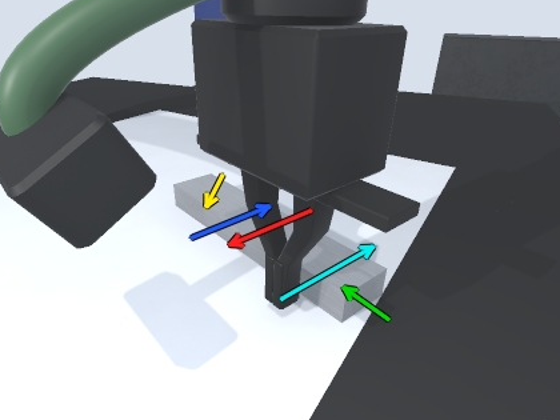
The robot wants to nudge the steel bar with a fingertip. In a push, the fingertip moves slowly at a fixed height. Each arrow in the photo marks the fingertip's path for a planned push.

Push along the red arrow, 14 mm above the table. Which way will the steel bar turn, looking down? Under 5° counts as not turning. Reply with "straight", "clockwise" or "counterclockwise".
clockwise
